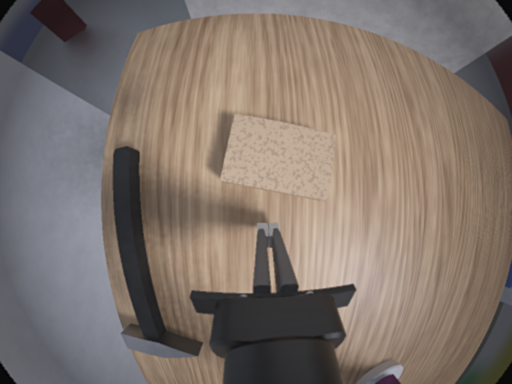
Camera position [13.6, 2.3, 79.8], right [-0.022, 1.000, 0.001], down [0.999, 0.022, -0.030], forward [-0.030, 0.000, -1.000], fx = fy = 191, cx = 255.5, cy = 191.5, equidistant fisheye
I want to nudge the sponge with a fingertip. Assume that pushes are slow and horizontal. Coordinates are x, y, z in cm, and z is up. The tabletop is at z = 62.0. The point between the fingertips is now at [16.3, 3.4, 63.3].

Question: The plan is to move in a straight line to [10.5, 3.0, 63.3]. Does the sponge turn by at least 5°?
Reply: Yes

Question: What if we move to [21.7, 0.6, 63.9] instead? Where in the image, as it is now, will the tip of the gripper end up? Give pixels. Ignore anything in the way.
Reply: [235, 286]
